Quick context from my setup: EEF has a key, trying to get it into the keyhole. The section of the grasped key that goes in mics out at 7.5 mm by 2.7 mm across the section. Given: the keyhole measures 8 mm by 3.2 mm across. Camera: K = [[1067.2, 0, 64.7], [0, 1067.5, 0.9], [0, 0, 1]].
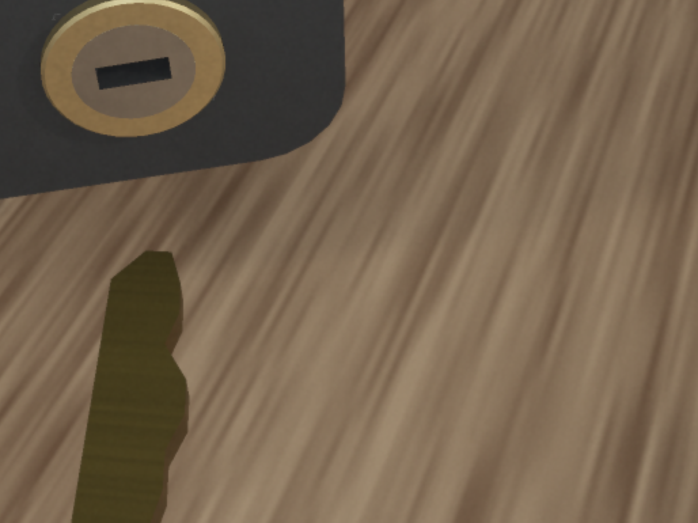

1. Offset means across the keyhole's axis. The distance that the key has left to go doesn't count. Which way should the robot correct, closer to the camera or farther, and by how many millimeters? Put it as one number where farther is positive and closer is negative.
+2.5 mm
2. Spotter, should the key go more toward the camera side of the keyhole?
No
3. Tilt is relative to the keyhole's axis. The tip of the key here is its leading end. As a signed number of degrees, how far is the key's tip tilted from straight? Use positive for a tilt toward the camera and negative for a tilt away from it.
+3°
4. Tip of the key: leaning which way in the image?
Right
